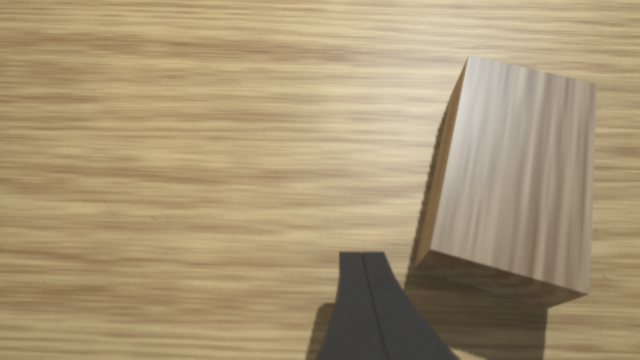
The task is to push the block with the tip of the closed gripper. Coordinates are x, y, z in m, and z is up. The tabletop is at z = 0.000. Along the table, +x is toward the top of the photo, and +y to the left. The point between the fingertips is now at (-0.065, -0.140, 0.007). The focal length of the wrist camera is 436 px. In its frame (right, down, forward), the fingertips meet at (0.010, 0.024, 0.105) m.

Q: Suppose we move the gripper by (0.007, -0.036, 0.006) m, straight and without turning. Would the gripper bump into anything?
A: Yes
